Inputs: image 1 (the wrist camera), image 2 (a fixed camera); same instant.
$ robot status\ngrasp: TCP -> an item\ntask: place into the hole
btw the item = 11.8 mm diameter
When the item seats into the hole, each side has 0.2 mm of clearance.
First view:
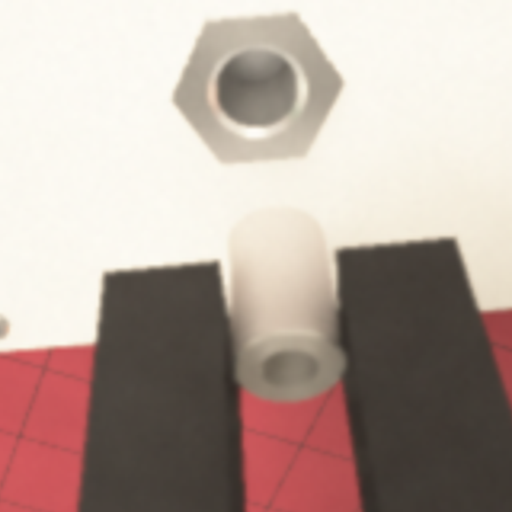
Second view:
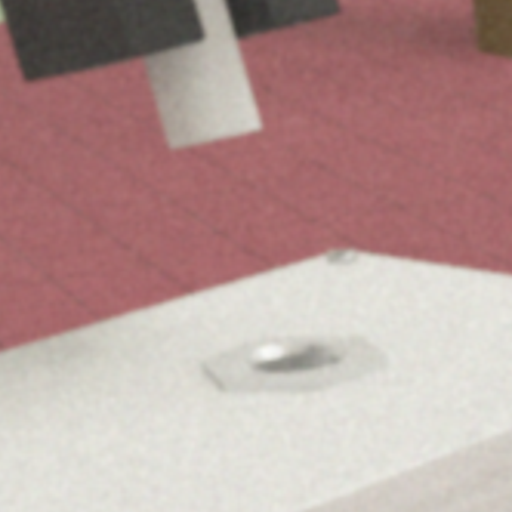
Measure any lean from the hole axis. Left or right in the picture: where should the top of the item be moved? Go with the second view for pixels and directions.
Right
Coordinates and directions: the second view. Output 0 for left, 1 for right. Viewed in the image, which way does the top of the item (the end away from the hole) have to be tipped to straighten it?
1
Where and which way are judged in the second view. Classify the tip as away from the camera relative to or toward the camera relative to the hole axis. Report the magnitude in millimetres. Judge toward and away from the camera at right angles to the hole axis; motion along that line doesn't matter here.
away, 6.3 mm
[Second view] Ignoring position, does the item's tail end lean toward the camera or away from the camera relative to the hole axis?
away
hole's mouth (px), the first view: [257, 91]
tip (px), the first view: [276, 242]
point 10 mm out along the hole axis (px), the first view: [260, 117]
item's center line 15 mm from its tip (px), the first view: [286, 338]
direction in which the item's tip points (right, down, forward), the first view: [-0.03, -0.64, 0.76]
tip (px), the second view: [216, 138]
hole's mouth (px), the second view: [294, 357]
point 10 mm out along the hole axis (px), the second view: [285, 284]
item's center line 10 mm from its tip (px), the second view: [193, 62]
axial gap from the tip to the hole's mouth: 28.5 mm
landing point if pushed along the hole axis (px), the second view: [243, 349]
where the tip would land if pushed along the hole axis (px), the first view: [265, 148]
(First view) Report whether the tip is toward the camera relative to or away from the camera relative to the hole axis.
away
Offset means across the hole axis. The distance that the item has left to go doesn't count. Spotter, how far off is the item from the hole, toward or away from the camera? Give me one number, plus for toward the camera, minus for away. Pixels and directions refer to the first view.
-9.0 mm
